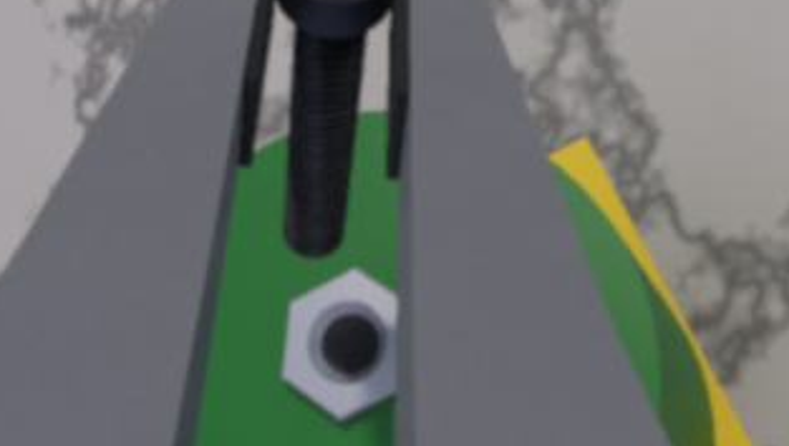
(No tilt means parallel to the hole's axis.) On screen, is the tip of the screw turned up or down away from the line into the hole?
down
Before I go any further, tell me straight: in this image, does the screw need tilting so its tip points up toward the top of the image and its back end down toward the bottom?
Yes
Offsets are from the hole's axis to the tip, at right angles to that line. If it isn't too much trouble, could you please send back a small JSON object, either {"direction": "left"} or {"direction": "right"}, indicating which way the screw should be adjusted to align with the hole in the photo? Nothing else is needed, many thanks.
{"direction": "left"}
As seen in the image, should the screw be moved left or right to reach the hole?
Left
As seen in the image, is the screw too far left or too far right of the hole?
Too far right
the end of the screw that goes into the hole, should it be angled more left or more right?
right
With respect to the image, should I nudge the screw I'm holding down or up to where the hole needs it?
down
